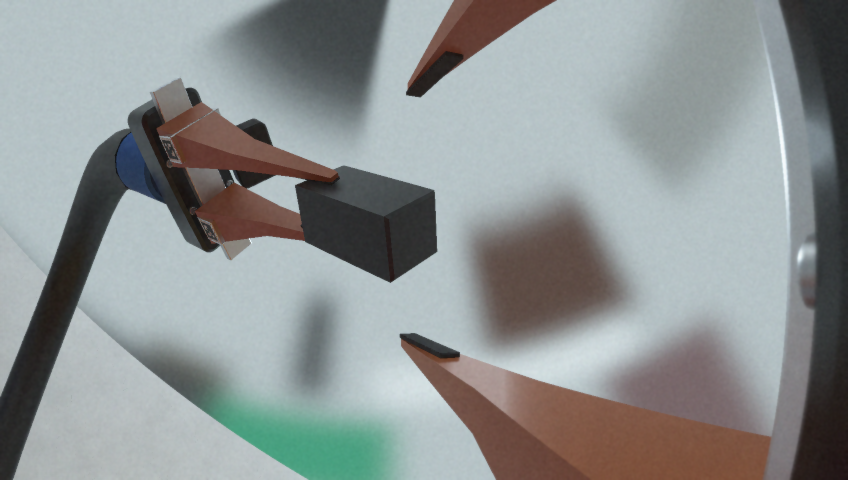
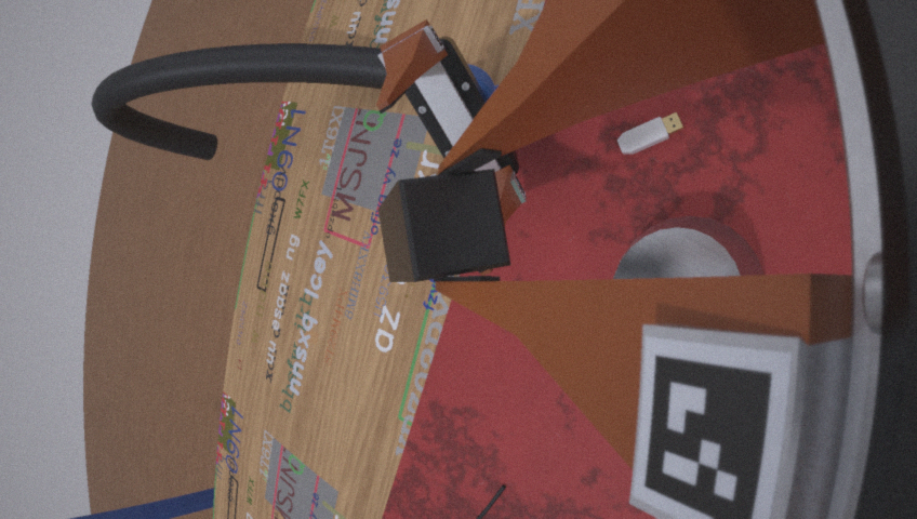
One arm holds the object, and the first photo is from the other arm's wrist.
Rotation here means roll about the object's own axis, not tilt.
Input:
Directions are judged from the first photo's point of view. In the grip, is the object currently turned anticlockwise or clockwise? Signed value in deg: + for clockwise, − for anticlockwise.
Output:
11

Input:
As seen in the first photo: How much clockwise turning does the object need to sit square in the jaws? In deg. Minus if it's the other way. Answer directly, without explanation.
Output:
-11

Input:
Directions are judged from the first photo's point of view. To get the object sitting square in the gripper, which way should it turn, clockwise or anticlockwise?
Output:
anticlockwise
